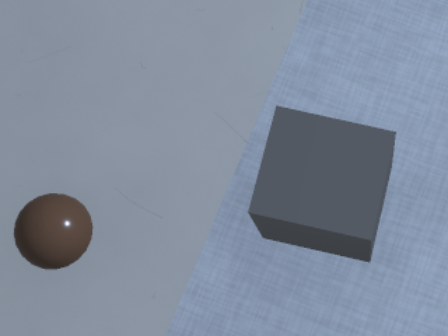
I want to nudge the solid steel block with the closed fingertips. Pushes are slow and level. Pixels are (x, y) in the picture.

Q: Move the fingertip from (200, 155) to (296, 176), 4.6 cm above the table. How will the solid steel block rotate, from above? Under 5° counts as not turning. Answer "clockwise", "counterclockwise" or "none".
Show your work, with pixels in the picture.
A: In the picture, it goes mostly right.
The center of mass is at (325, 188). Projected to the push's height, it's at (324, 183).
The push's line passes through the center of mass.
Pushing right, through the center of mass, slides it with almost no turn.
Answer: none
